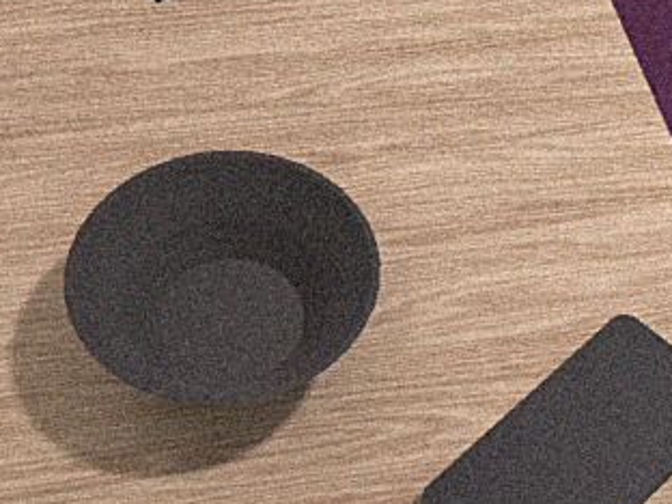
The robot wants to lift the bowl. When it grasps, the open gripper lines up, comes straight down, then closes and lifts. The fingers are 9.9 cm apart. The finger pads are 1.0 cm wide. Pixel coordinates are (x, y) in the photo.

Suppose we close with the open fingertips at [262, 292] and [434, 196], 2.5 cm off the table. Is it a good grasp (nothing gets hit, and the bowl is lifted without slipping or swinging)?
No.
